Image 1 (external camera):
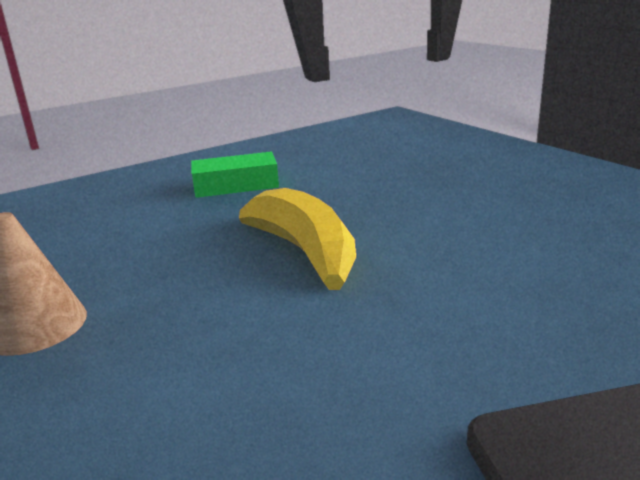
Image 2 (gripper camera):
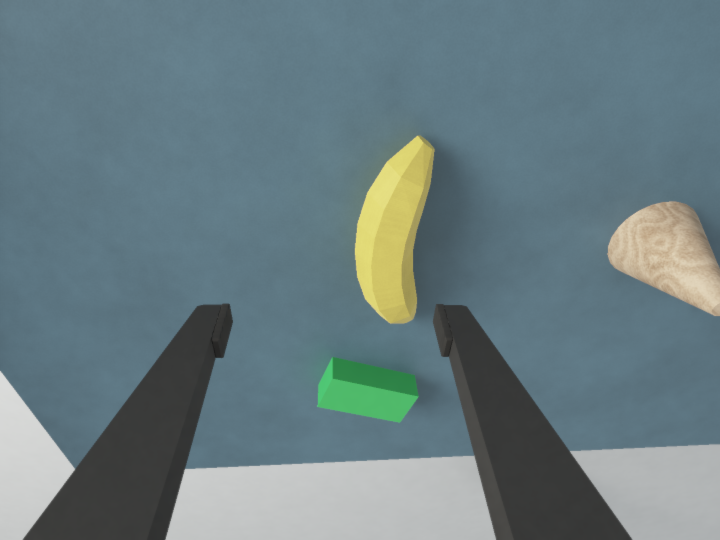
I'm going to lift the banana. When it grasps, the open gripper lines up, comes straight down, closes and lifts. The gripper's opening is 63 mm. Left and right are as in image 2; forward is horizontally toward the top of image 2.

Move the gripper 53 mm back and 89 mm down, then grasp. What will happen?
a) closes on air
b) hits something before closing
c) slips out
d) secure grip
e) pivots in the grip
b
